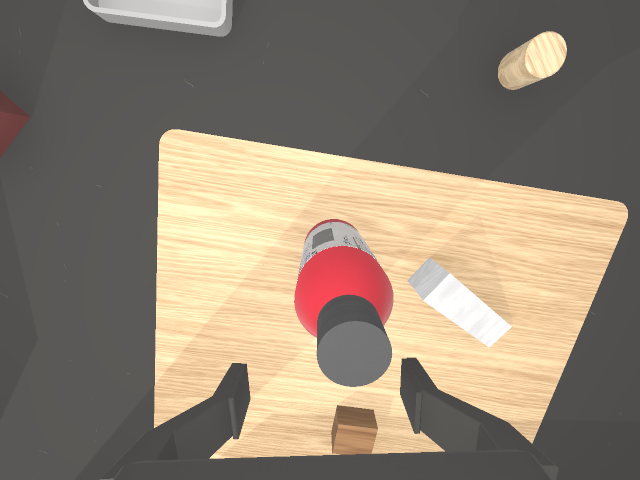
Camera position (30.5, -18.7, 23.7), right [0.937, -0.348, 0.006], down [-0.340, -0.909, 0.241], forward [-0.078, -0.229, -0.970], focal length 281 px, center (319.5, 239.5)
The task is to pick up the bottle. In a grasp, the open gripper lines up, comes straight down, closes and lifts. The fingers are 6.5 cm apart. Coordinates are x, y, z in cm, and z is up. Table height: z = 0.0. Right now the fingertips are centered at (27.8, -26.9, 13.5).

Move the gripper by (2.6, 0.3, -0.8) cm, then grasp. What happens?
It's held firmly, and lifts cleanly.

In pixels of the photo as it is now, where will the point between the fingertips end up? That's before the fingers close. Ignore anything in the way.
(375, 342)

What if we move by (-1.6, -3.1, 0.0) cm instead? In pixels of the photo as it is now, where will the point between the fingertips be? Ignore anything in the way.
(314, 443)

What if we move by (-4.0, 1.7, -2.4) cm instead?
(238, 341)

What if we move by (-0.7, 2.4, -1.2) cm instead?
(290, 322)
